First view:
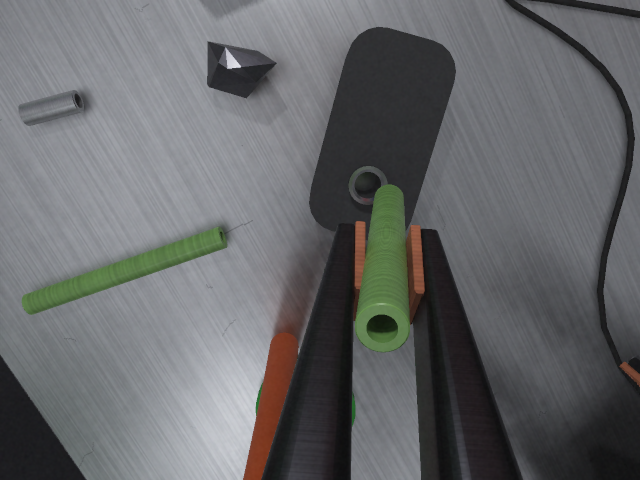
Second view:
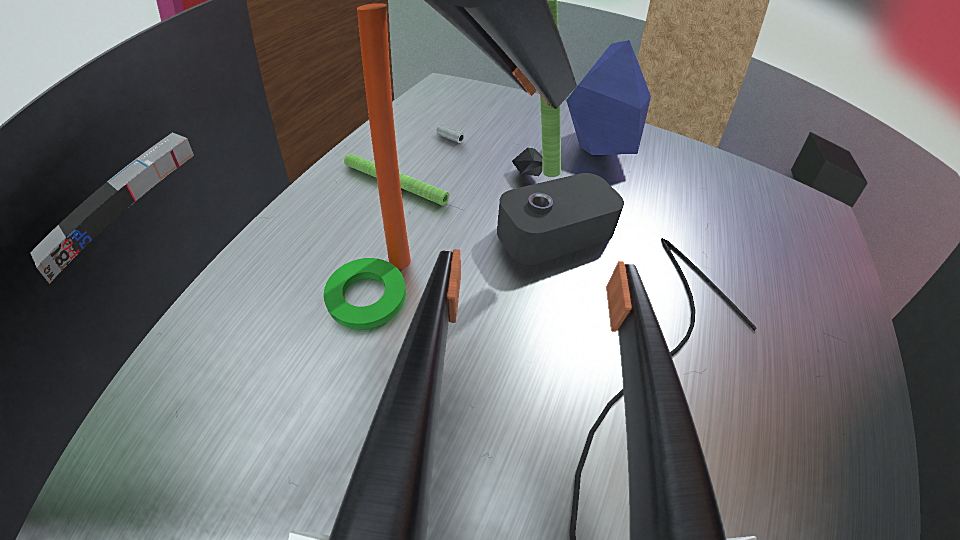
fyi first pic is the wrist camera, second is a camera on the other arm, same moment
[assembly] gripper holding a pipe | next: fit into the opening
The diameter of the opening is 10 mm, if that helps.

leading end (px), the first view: (389, 198)
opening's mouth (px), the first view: (368, 185)
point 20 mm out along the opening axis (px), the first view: (372, 193)
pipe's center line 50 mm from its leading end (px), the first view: (386, 248)
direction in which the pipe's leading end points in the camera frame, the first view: [0.14, -0.31, 0.94]
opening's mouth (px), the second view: (540, 200)
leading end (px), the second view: (551, 172)
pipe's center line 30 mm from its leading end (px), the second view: (550, 122)
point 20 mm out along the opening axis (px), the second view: (545, 172)
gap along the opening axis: 24 mm
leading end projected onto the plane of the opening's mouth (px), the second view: (545, 205)
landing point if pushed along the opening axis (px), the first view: (381, 189)
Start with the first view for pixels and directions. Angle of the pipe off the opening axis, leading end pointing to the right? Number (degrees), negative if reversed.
7
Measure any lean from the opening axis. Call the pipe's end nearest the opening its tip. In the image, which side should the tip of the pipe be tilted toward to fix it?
Left
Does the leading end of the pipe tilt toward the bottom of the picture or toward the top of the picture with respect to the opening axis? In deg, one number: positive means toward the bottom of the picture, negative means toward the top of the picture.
-6
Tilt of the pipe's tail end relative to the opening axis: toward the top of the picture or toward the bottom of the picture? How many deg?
down, 6°
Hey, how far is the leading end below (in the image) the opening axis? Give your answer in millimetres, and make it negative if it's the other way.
1
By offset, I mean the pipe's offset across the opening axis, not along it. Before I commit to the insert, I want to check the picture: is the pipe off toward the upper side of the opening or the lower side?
It's off toward the lower side in the picture.
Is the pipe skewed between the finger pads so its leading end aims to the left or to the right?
right
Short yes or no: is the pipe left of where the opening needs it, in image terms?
No
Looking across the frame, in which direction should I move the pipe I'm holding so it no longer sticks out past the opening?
To the left.
